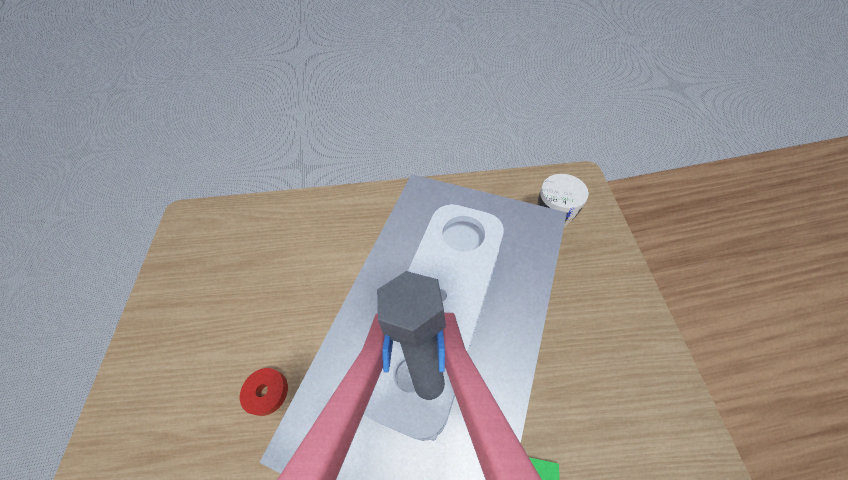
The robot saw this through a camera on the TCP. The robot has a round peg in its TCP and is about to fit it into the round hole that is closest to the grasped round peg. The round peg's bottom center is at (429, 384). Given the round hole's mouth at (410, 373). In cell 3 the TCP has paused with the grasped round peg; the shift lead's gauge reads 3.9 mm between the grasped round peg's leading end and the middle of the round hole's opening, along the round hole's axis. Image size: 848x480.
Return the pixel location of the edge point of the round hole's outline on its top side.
(411, 357)

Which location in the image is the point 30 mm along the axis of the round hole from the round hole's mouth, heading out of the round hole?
(405, 362)

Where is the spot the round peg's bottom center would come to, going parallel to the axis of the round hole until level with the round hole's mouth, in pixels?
(429, 385)

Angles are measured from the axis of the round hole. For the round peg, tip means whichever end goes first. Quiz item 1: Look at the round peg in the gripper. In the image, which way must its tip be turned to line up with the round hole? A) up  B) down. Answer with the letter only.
A

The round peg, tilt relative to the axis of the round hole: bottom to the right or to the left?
right

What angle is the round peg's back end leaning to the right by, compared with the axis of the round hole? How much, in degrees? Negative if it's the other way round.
-3

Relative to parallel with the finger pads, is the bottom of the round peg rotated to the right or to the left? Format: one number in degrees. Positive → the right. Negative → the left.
6

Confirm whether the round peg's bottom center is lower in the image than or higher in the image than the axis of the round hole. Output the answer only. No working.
lower

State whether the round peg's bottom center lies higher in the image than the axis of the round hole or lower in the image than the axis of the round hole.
lower
